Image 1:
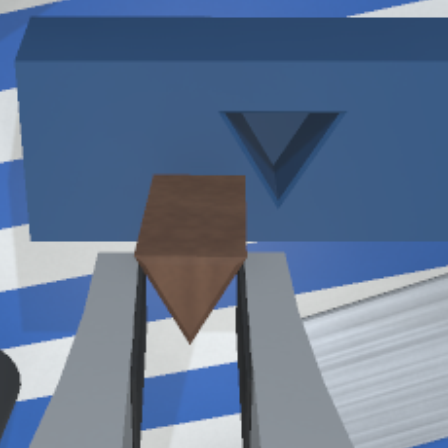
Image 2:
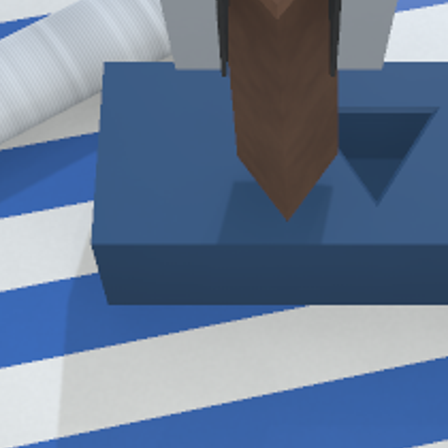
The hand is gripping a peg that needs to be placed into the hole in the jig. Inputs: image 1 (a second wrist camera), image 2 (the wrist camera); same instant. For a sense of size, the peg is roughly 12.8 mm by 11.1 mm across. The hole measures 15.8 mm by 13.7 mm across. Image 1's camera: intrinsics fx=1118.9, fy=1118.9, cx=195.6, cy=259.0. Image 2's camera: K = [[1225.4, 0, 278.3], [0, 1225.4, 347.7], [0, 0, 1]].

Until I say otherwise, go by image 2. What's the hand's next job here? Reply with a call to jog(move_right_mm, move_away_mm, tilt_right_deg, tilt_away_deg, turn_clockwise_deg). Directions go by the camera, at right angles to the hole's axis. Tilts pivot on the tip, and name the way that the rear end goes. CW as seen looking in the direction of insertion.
jog(10.7, 8.4, 3, -10, 0)
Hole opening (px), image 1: [281, 144]
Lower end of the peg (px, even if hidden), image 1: [199, 198]
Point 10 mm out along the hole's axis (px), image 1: [286, 177]
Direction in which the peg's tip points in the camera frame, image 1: [0.04, -0.36, 0.93]
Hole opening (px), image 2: [374, 139]
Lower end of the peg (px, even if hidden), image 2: [287, 180]
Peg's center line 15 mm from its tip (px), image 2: [283, 93]
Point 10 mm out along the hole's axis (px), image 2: [380, 92]
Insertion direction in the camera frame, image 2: [0.00, 0.41, 0.91]
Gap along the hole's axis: 2 mm
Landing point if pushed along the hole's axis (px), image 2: [287, 188]
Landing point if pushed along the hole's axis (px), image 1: [199, 192]
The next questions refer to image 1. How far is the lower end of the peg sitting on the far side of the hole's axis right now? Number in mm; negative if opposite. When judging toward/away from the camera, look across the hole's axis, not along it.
6
